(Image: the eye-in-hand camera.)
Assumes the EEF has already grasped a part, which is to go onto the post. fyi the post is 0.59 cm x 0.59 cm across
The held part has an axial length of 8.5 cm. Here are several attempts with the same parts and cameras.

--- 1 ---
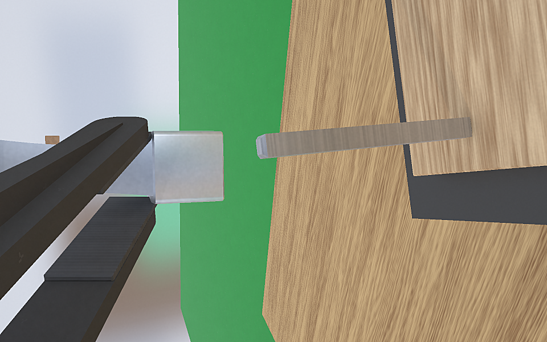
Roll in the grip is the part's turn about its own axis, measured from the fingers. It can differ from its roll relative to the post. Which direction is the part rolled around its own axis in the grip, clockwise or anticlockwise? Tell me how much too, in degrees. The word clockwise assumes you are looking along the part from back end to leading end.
17 degrees anticlockwise
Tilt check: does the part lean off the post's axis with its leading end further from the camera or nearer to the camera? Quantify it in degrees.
0 degrees
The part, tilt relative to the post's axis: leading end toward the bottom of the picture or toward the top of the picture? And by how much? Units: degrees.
5 degrees down
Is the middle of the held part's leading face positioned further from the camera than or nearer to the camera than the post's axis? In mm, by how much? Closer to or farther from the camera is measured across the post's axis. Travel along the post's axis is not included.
2.5 mm nearer
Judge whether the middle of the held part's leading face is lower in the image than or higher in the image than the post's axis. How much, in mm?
3.6 mm lower
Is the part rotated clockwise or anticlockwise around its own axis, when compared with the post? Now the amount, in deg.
4 degrees clockwise
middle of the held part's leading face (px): (215, 166)
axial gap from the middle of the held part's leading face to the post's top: 12.4 mm

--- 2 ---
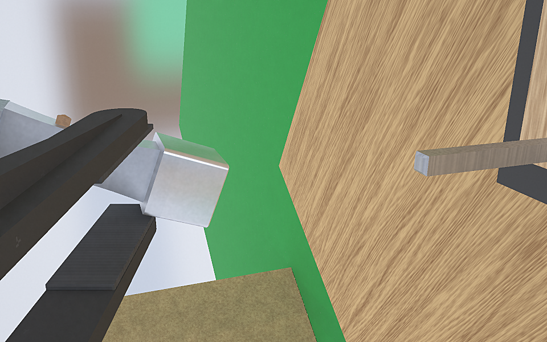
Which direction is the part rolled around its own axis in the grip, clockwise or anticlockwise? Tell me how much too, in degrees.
0 degrees
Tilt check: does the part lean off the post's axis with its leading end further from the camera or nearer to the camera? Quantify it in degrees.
8 degrees further
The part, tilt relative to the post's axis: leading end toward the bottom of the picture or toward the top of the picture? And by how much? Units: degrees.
19 degrees down
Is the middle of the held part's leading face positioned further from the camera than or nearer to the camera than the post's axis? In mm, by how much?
0.0 mm
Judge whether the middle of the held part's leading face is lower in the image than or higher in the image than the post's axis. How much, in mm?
0.0 mm
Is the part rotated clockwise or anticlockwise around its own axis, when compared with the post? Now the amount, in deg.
0 degrees
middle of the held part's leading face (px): (211, 186)
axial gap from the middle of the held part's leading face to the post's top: 59.4 mm

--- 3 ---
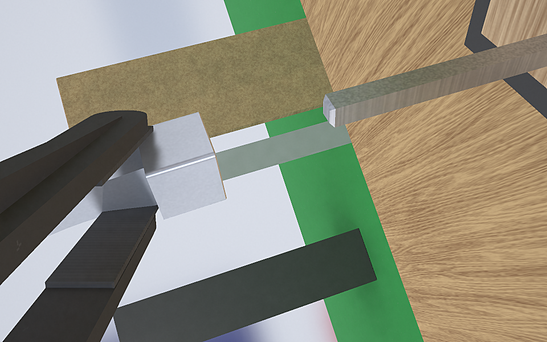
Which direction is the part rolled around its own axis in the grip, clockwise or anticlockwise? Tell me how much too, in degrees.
26 degrees clockwise
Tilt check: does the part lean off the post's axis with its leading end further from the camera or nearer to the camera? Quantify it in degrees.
1 degree nearer
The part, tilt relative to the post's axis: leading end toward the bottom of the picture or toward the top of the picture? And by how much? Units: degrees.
1 degree up
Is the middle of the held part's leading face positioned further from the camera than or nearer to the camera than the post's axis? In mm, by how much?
2.8 mm further
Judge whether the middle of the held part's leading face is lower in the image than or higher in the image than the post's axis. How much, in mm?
2.7 mm lower
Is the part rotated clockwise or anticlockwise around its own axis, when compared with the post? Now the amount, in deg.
1 degree anticlockwise
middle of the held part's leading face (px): (213, 155)
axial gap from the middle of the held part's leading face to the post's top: 28.5 mm

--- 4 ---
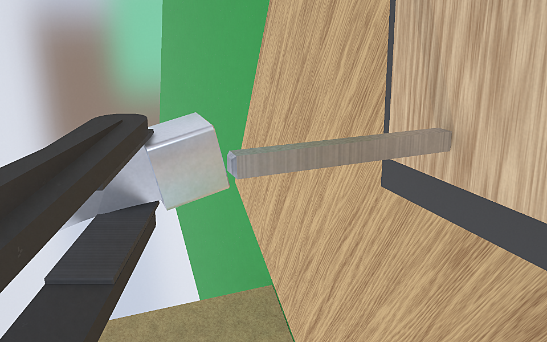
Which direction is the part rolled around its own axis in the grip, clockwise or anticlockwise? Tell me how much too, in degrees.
0 degrees
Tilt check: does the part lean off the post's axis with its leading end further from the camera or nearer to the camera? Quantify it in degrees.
3 degrees nearer
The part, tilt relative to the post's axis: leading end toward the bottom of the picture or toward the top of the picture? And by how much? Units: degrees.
12 degrees up
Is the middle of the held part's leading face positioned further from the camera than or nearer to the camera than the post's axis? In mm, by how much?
1.8 mm nearer
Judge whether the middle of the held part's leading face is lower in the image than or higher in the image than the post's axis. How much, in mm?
4.4 mm higher
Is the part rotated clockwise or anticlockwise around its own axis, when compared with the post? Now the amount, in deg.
2 degrees clockwise
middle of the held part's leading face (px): (212, 148)
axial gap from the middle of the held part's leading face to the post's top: 4.1 mm

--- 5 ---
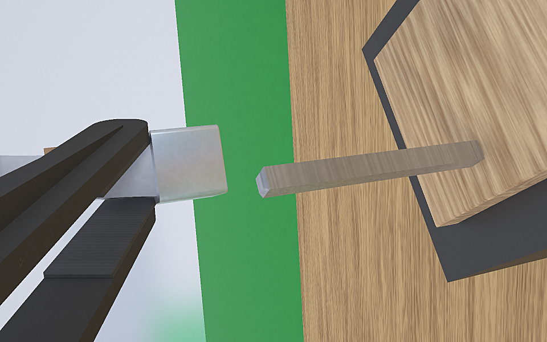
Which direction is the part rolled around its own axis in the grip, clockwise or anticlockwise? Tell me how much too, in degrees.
24 degrees anticlockwise
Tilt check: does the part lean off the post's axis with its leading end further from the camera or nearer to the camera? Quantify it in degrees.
0 degrees
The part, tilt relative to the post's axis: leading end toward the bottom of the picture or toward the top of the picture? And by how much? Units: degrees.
0 degrees
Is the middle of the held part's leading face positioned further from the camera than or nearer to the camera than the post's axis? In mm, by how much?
4.5 mm further
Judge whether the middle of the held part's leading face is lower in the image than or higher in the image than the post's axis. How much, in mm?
6.3 mm higher
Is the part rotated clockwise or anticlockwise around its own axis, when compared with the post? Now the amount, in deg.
17 degrees clockwise
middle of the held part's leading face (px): (215, 162)
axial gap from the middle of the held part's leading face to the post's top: 8.9 mm
